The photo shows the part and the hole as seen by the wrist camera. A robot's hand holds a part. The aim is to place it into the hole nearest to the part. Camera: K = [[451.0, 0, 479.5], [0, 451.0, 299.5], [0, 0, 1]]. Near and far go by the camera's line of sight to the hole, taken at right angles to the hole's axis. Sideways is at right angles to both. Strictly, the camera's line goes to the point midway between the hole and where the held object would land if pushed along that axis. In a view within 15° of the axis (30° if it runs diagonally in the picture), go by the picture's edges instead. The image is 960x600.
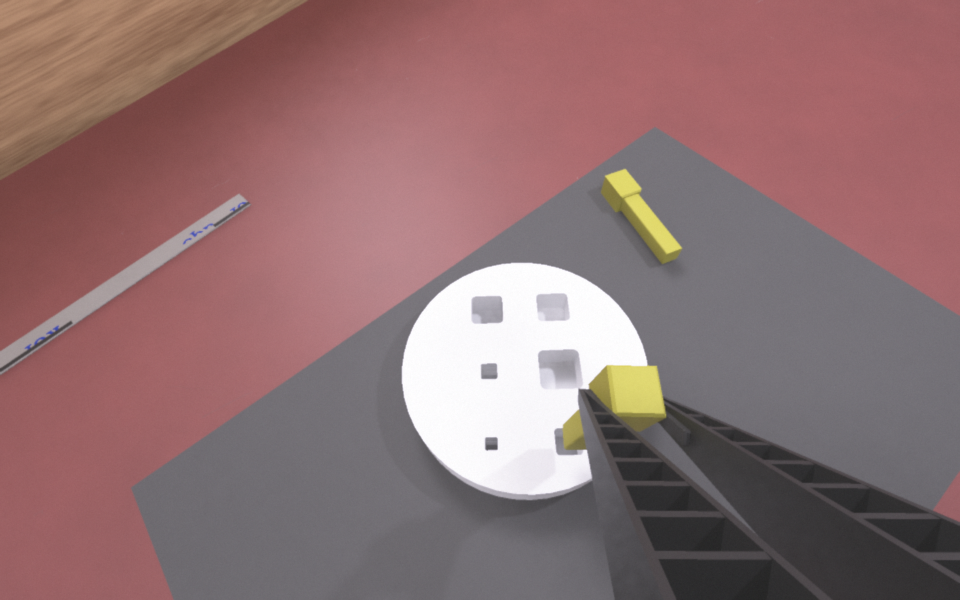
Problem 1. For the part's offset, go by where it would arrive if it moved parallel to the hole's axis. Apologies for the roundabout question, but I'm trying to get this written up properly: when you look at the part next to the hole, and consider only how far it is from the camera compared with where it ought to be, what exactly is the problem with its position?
It's too close to the camera
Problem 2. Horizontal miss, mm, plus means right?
1.9 mm
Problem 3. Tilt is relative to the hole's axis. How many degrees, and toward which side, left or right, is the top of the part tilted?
7 degrees, right
